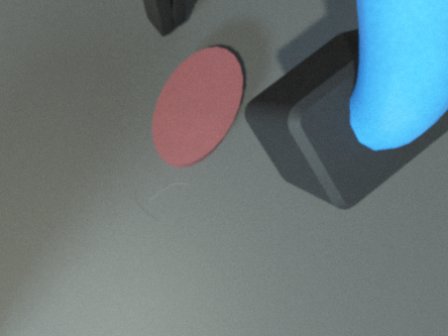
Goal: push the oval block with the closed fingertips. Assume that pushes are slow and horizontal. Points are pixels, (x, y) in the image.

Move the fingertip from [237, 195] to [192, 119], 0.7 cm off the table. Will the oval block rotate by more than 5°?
Yes
